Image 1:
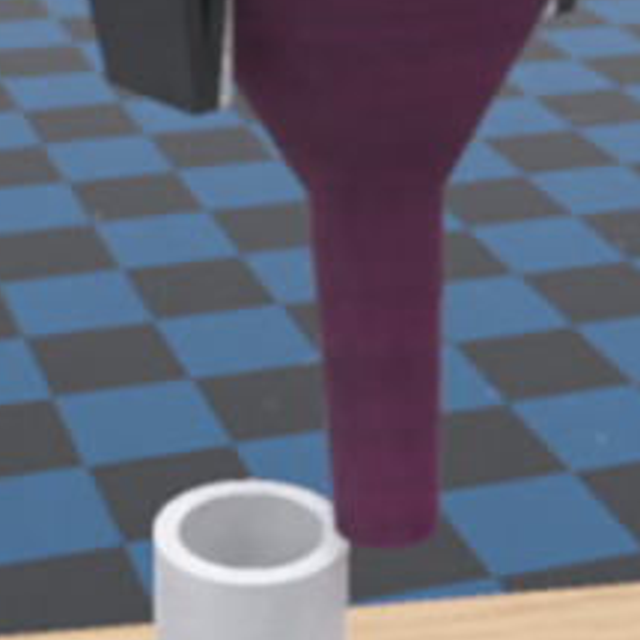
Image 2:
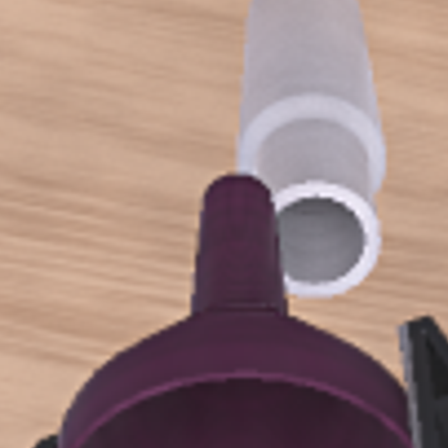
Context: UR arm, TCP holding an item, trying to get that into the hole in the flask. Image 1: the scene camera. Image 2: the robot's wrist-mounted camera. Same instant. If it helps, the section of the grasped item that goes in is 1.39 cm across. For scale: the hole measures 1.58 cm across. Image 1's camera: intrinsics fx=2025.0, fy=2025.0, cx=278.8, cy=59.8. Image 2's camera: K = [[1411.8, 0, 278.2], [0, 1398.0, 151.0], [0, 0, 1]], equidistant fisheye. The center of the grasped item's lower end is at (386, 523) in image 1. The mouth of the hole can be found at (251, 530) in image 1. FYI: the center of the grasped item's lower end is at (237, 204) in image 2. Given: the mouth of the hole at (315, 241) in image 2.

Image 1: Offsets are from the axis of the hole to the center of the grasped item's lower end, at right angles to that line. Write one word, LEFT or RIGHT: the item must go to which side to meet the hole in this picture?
LEFT

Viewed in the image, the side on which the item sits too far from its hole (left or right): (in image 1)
Right

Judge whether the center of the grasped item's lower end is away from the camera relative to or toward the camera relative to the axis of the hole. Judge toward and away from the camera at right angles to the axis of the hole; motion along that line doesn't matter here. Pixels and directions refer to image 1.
toward

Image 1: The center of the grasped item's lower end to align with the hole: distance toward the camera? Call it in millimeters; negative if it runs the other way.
-2.5

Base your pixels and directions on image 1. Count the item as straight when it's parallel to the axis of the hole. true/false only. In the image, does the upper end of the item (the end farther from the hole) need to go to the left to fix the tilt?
false

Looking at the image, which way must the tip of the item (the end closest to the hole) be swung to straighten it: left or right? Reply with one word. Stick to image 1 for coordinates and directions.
left

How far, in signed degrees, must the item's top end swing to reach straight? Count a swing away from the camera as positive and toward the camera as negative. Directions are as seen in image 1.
-3°
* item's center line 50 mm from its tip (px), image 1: (370, 60)
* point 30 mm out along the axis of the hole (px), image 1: (253, 270)
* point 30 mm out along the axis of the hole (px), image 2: (320, 336)
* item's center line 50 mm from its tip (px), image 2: (240, 401)
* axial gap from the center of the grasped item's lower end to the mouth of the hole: 2.8 mm
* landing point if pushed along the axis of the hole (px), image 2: (238, 196)
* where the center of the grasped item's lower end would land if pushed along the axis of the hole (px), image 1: (385, 546)

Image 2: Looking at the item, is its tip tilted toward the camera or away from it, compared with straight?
toward

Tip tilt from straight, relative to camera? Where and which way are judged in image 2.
4° toward the camera.
